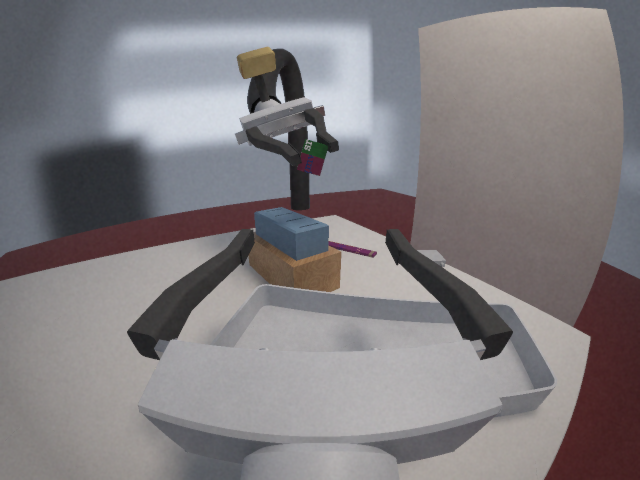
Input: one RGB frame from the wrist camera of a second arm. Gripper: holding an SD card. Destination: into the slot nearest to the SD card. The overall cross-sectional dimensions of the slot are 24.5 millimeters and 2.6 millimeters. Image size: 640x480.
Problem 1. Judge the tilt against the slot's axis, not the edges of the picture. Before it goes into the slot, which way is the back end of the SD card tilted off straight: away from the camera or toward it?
The back end is tilted 14° away from the camera.
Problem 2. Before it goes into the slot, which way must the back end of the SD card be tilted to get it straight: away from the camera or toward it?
The back end must be tilted 14° toward the camera.
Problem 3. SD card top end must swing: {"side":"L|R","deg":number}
{"side":"L","deg":16}
